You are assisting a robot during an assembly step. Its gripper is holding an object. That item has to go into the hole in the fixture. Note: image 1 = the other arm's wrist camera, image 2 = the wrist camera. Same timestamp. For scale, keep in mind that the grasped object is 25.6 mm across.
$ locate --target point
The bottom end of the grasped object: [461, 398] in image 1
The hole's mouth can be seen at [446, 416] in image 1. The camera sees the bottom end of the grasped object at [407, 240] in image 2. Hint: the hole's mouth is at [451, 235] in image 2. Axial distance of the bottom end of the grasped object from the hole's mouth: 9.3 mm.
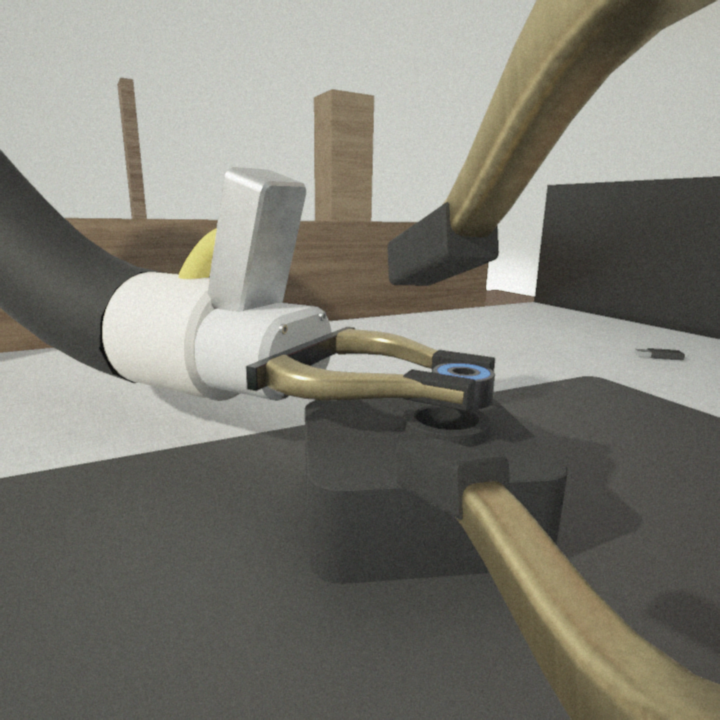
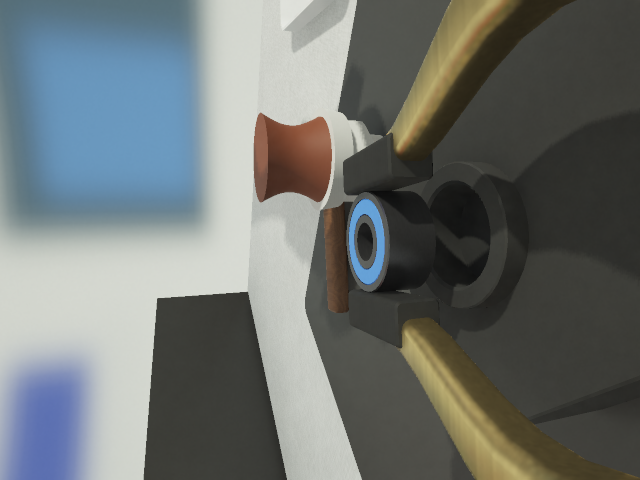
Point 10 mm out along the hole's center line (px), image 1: [447, 395]
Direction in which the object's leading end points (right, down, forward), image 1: [-0.02, 0.96, 0.28]
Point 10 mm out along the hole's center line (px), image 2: [417, 237]
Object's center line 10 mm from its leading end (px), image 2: [372, 241]
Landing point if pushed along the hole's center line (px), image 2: [438, 239]
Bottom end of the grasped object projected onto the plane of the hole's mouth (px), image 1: [460, 418]
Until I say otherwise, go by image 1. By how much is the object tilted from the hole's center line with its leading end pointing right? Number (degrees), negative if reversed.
0
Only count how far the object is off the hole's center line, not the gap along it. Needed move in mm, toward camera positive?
-1 mm
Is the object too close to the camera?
Yes.
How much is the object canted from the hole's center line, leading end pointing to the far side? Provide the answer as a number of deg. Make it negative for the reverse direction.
0
